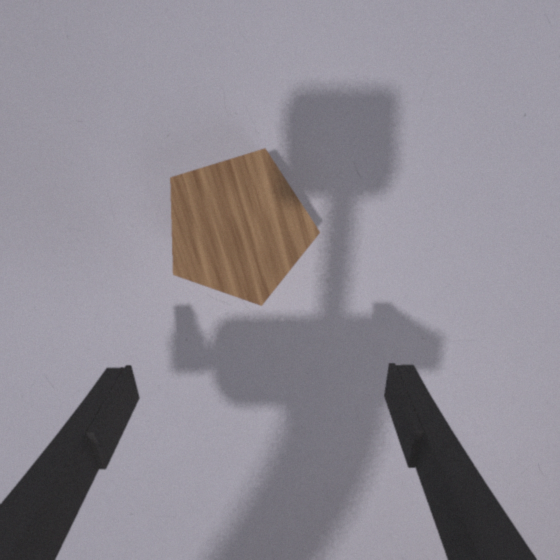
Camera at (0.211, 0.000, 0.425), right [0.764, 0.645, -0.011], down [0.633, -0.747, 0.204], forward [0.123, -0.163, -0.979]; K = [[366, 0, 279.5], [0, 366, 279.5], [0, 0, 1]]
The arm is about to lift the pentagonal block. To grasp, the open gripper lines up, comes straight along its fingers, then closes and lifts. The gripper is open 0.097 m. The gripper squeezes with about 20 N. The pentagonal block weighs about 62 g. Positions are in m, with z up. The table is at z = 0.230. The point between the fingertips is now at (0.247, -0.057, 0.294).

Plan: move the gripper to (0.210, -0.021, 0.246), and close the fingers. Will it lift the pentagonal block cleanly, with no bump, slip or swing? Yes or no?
Yes

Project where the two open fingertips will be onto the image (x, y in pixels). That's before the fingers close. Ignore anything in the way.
(155, 237) and (354, 234)

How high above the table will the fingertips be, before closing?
0.016 m
